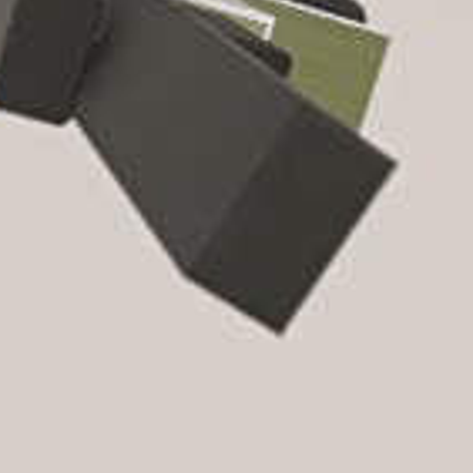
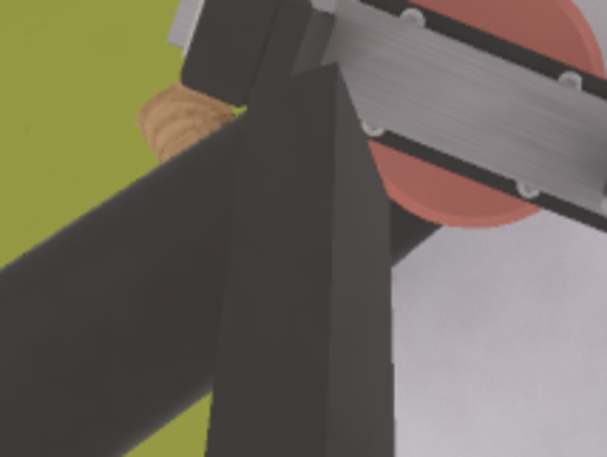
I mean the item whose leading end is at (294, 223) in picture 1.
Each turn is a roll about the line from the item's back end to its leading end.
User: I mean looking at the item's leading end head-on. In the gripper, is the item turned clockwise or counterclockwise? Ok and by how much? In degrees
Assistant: Clockwise, 16.5°
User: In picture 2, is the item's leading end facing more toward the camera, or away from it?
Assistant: Away
